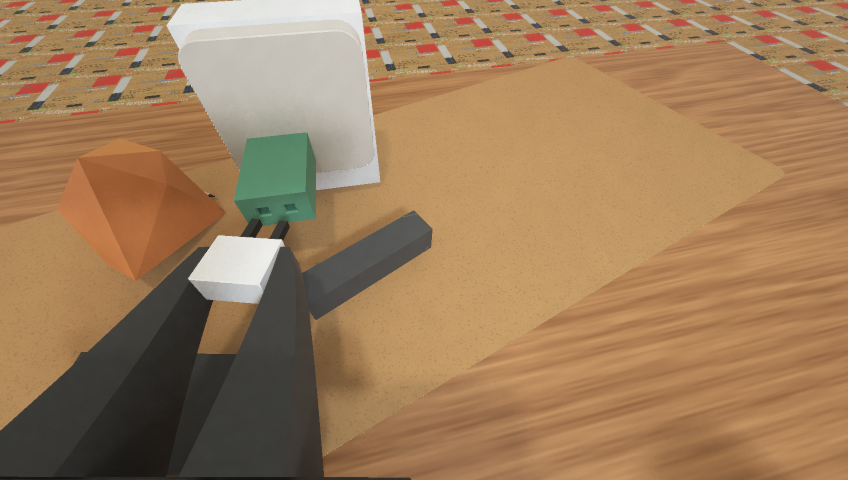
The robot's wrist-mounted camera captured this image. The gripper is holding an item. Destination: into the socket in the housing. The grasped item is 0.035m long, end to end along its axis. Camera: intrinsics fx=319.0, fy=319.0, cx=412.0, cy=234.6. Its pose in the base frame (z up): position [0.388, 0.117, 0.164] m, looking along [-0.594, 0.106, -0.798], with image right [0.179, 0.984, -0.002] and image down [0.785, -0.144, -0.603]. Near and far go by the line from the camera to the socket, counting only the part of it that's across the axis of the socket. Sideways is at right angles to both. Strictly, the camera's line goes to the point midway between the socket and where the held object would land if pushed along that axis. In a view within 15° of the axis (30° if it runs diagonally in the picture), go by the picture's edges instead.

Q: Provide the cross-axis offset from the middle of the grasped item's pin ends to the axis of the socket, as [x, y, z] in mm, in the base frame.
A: [0.0, -0.3, -5.9]

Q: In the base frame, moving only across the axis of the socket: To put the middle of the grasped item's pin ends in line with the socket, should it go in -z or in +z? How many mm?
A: 6 mm -z

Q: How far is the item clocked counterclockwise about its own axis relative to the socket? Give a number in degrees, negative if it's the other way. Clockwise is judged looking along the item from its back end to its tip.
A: 0

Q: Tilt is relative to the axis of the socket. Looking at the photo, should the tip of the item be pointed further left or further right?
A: It should be pointed further left.

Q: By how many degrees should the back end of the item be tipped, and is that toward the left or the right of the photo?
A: 17°, toward the right.

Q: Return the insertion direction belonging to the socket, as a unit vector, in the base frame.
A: [-1.00, 0.00, 0.00]

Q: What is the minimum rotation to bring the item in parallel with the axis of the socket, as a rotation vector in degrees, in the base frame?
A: [0, 6, 16]

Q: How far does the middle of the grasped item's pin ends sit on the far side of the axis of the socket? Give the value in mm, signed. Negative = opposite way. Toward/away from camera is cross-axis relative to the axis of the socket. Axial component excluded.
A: -6
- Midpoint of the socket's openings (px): (277,210)
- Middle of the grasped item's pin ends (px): (270,222)
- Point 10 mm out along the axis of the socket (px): (275,227)
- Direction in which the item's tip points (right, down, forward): [0.10, -0.73, 0.68]
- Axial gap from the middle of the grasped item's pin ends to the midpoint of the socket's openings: 13 mm
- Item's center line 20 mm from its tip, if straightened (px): (266,262)
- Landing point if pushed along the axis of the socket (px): (273,201)
